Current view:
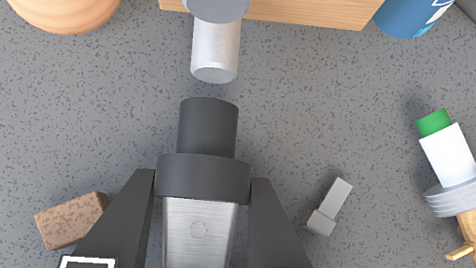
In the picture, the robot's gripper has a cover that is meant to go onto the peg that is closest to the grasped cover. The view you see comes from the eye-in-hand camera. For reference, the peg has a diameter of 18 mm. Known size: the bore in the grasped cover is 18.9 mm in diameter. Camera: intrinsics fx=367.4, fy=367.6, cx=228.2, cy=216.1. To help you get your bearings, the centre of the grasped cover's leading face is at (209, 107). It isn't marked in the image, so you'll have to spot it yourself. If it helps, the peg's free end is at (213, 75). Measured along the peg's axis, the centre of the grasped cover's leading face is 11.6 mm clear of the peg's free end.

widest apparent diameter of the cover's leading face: 59 px
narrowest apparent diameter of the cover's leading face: 18 px
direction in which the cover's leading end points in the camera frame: [0.09, -1.00, 0.01]
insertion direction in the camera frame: [0.08, -1.00, 0.02]

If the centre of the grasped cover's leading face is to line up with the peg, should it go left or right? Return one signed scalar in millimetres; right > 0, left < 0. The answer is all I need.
+1

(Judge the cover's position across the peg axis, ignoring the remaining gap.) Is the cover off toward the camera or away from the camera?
away from the camera

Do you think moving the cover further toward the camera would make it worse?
No
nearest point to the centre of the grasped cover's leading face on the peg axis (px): (211, 105)
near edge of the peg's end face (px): (214, 67)
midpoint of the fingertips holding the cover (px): (203, 177)
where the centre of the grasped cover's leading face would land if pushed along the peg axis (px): (212, 77)
